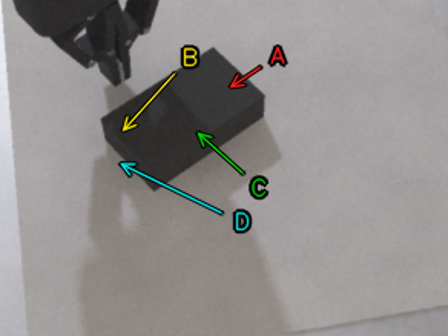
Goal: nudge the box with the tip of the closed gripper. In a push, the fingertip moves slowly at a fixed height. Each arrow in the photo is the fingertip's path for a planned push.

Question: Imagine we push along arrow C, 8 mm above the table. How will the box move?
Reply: It slides along with almost no turn.
